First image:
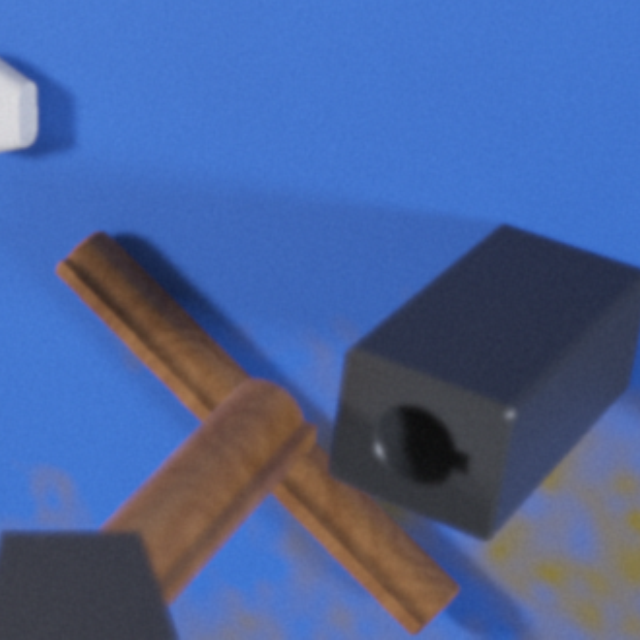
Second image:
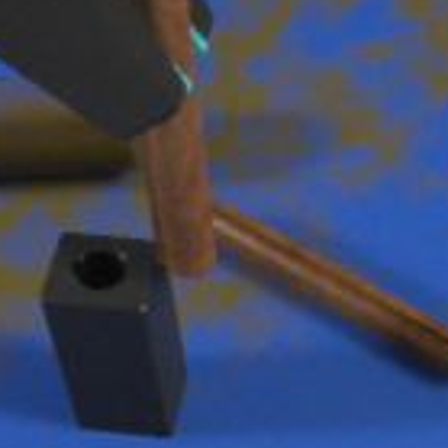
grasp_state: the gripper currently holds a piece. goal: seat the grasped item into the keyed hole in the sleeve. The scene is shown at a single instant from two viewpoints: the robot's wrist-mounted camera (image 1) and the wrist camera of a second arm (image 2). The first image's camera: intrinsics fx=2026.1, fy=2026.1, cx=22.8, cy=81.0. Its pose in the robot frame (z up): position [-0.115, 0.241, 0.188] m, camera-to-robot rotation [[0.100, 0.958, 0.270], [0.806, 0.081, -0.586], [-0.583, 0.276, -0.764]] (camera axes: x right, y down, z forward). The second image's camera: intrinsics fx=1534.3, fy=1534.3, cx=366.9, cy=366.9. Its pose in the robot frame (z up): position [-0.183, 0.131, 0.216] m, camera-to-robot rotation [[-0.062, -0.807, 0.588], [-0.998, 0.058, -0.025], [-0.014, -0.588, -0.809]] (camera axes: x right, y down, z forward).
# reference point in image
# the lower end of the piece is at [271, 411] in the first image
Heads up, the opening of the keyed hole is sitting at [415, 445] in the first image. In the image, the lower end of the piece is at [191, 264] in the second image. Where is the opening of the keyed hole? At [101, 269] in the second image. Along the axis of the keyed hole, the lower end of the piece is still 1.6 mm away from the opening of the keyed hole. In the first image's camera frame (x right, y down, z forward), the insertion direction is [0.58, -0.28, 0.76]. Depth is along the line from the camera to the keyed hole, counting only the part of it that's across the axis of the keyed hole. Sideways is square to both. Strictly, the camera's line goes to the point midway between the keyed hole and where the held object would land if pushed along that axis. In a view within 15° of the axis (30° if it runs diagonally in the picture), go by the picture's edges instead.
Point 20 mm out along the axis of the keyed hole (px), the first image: [311, 544]
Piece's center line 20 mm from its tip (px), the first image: [159, 530]
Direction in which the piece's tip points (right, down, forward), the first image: [0.57, -0.40, 0.72]
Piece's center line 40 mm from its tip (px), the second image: [163, 43]
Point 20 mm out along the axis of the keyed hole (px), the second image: [80, 180]
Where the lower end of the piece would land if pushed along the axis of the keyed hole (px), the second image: [193, 271]
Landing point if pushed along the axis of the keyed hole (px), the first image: [279, 404]
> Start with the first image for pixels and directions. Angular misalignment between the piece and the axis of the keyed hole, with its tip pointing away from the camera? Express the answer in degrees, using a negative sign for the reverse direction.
-6
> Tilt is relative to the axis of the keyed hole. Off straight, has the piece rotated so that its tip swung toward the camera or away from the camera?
Toward the camera
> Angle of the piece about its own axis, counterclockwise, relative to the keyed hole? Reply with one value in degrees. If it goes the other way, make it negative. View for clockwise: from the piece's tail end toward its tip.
-1
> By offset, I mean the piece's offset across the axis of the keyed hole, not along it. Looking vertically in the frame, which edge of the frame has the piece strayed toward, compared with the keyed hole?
The top edge
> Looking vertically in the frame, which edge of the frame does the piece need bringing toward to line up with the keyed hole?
The bottom edge
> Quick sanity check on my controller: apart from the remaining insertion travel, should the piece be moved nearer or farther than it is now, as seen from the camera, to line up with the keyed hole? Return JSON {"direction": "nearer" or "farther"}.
{"direction": "nearer"}
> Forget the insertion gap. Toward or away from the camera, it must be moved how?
Toward the camera
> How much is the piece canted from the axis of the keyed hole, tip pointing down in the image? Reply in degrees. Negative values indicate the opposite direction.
-5
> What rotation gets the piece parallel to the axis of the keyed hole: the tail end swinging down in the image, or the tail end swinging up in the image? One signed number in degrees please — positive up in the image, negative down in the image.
5
